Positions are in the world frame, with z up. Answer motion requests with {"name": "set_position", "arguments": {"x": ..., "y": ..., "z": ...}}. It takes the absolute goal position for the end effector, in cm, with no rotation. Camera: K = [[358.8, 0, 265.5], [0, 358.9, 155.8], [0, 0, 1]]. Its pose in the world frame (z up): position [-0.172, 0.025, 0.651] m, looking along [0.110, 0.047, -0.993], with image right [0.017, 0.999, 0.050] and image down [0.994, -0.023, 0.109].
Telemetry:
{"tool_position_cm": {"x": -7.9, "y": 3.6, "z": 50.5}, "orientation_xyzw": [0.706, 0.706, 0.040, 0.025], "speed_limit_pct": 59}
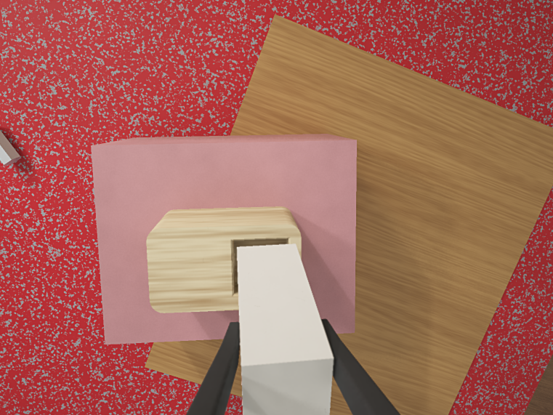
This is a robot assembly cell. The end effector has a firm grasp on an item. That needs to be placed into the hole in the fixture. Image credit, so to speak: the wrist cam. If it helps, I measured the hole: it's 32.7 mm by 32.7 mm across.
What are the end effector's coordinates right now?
{"x": -7.9, "y": 3.6, "z": 50.5}
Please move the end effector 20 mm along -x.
{"name": "set_position", "arguments": {"x": -9.9, "y": 3.6, "z": 50.5}}
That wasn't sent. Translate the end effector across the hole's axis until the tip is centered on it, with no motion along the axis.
{"name": "set_position", "arguments": {"x": -7.7, "y": 3.3, "z": 50.5}}
